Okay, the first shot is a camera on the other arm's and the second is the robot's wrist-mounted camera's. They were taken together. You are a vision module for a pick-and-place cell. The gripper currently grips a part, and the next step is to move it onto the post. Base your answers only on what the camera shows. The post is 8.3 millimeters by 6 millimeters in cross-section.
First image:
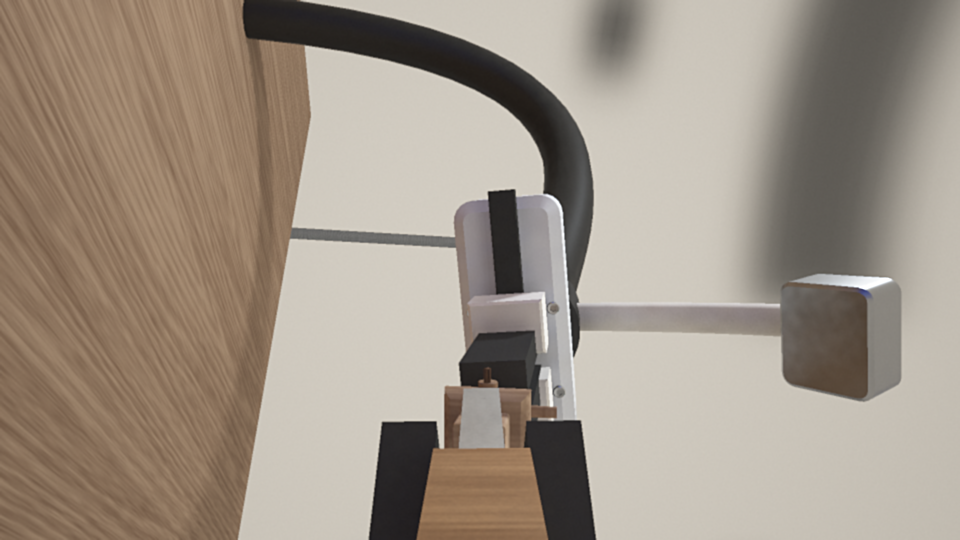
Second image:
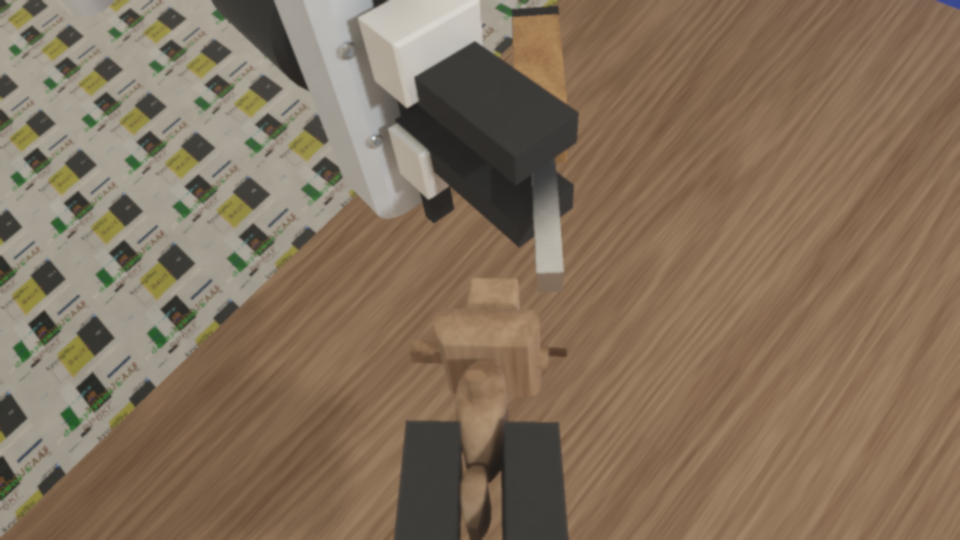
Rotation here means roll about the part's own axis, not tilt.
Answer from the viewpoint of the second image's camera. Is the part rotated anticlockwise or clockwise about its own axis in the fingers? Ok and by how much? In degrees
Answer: Anticlockwise, 5°
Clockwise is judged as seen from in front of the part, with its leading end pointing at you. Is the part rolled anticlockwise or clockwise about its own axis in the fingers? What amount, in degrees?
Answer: Clockwise, 5°
